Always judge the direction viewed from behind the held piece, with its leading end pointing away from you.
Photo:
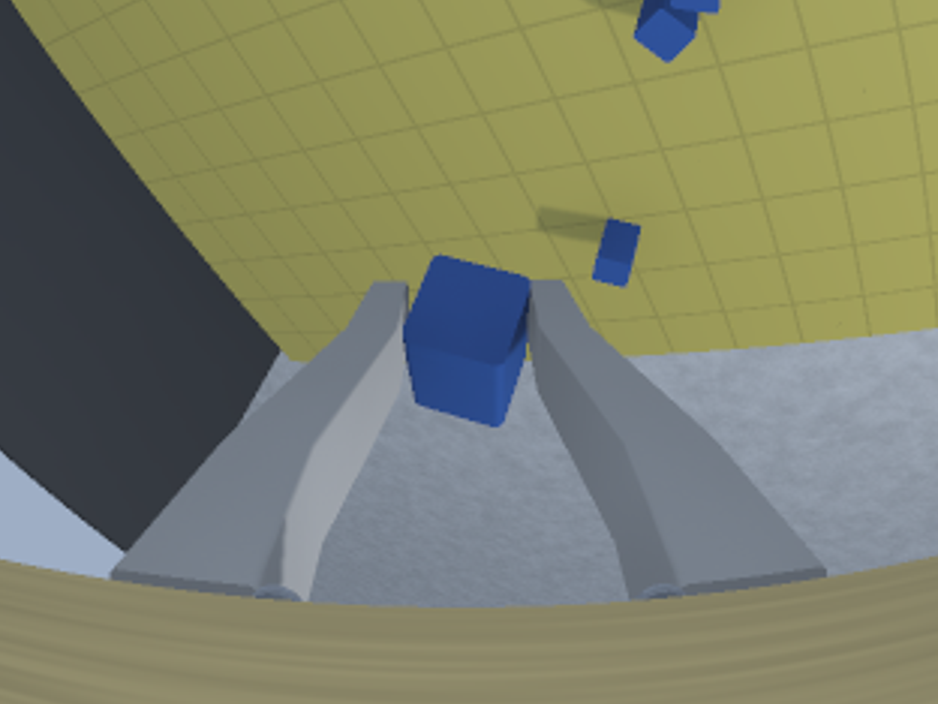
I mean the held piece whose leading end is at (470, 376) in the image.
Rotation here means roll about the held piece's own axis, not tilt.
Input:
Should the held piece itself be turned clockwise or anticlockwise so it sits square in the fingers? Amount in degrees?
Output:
Anticlockwise, 18.5°
